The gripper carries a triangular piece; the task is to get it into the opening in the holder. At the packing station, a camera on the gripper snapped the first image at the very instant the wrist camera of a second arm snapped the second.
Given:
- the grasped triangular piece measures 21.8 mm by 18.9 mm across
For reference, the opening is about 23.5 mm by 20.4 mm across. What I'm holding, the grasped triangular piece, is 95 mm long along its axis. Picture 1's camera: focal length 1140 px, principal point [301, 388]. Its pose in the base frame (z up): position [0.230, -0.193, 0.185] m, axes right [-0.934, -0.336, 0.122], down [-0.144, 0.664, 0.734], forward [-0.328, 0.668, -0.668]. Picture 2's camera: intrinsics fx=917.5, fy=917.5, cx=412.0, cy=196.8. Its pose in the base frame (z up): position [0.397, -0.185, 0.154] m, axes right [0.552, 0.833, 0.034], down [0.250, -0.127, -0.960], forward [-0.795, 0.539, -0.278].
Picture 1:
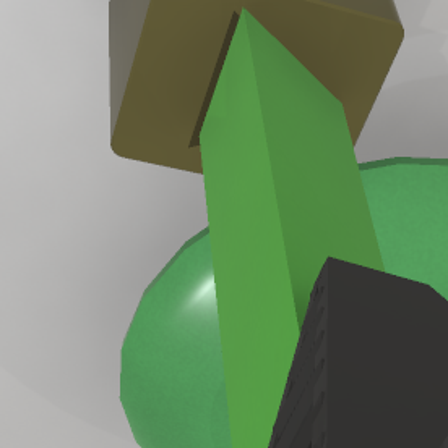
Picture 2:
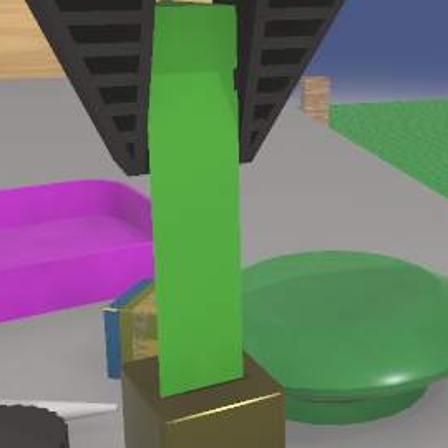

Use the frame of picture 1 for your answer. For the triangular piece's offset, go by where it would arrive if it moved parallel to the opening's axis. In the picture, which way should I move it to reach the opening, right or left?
left
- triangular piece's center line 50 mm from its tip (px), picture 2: [187, 191]
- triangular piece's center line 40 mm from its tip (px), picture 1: [294, 266]
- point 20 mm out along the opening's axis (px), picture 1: [268, 176]
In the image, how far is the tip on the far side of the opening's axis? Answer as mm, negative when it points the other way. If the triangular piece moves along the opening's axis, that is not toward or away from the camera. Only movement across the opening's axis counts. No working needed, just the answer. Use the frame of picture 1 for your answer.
-1.4
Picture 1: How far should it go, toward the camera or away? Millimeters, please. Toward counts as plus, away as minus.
-1.4 mm
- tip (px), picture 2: [193, 377]
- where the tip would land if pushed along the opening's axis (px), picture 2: [193, 377]
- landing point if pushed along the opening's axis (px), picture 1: [261, 83]
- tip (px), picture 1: [261, 84]
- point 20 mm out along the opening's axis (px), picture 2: [198, 305]
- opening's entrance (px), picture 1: [254, 93]
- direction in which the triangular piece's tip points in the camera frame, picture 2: [-0.03, 0.96, 0.28]
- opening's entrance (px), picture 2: [201, 376]
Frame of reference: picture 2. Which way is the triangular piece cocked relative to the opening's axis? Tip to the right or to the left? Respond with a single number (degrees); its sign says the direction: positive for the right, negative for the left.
0.0
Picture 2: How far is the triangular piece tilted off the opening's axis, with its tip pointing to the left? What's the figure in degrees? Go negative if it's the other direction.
0.0
